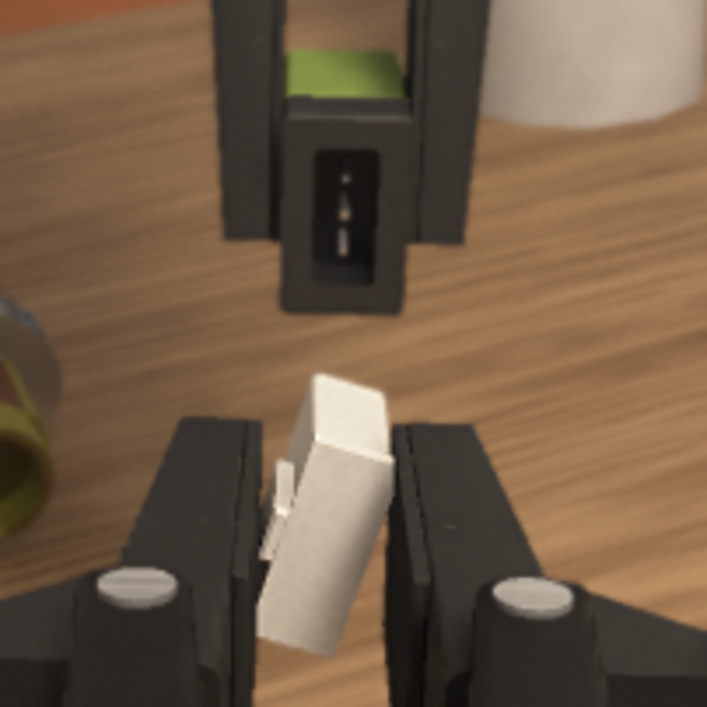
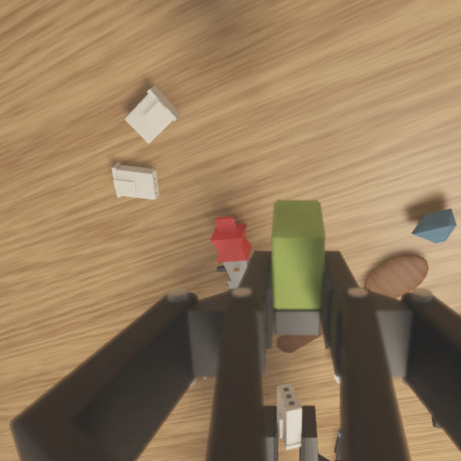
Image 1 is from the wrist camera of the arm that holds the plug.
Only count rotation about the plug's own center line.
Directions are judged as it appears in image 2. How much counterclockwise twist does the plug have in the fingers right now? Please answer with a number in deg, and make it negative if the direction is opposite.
17
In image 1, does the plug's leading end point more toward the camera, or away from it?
Away
